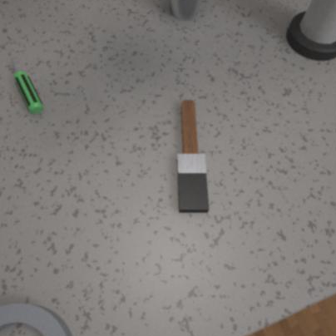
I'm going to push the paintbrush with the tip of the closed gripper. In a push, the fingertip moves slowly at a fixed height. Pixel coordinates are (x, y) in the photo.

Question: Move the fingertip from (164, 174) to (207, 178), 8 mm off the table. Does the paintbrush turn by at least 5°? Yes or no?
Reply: Yes
